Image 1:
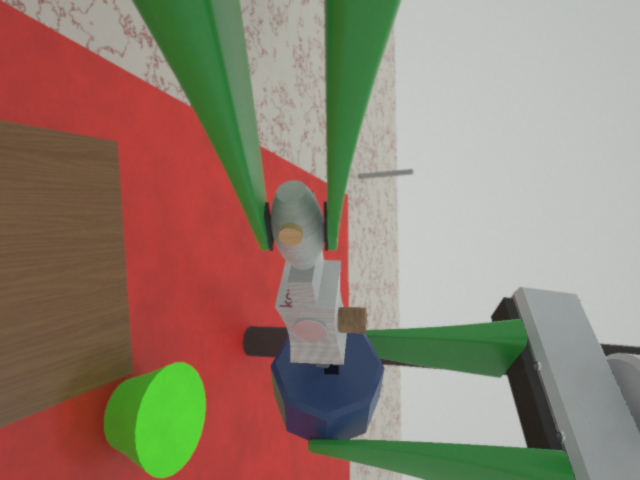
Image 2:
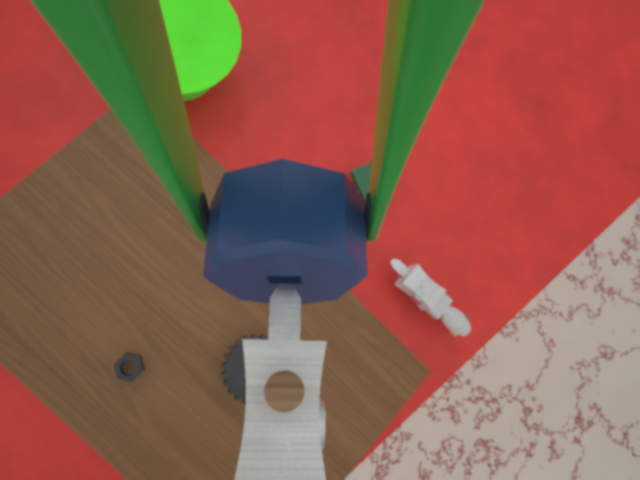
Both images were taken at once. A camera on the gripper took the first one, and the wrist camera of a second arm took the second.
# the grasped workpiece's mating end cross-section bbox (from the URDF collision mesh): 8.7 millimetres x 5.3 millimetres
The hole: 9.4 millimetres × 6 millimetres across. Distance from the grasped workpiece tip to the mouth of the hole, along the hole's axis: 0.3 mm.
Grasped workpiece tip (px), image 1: (325, 363)
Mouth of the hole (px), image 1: (331, 363)
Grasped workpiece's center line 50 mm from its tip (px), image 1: (309, 283)
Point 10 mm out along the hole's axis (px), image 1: (331, 350)
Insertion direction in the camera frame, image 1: [0.00, 0.72, 0.69]
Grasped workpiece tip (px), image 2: (285, 284)
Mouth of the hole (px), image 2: (284, 280)
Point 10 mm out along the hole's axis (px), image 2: (283, 314)
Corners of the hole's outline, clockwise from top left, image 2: (267, 276), (300, 276), (301, 284), (269, 284)
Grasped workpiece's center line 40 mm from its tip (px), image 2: (280, 432)
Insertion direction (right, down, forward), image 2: [0.00, -0.90, 0.44]
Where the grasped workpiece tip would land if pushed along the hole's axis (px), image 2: (285, 283)
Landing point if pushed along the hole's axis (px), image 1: (325, 364)
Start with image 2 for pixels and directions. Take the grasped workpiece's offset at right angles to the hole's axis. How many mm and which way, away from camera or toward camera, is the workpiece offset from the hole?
2.6 mm away from the camera.
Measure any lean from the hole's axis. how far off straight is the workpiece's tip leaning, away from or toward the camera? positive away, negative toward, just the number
-7°
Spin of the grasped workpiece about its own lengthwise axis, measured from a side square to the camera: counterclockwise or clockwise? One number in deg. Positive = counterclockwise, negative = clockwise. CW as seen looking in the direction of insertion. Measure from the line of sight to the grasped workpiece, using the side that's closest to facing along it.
-2
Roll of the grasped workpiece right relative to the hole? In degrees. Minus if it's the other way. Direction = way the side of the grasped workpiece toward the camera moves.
6
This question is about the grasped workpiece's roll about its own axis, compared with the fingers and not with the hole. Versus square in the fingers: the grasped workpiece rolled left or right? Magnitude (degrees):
Right, 6 degrees
